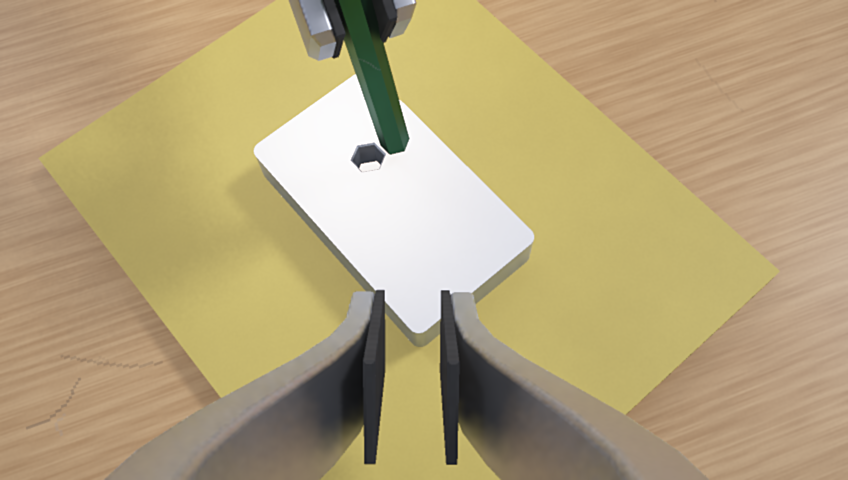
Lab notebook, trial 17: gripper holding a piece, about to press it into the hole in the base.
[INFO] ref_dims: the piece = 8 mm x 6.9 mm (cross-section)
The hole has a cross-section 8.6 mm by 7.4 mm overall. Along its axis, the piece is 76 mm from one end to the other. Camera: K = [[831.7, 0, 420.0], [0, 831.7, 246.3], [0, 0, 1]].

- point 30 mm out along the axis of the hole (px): (356, 91)

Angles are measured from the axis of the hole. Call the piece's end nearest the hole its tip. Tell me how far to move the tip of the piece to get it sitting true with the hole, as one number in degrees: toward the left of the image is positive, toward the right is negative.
6°

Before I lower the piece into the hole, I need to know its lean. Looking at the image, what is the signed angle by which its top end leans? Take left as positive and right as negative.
6°
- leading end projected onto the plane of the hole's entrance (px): (396, 149)
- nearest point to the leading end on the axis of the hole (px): (367, 150)
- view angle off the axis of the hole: 30 degrees

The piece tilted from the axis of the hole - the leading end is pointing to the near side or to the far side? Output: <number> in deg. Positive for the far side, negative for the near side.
-1

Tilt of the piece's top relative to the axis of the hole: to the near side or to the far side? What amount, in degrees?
far side, 1 degree
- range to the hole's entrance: 21.9 cm
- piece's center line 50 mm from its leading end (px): (356, 16)
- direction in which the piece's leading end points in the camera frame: [0.13, 0.40, 0.91]
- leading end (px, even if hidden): (395, 143)
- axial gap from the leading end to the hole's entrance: 3.3 mm

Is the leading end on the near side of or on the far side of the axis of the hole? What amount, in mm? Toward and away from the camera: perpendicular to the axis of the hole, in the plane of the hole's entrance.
far side, 1.1 mm
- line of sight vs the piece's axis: 32 degrees
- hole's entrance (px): (368, 157)
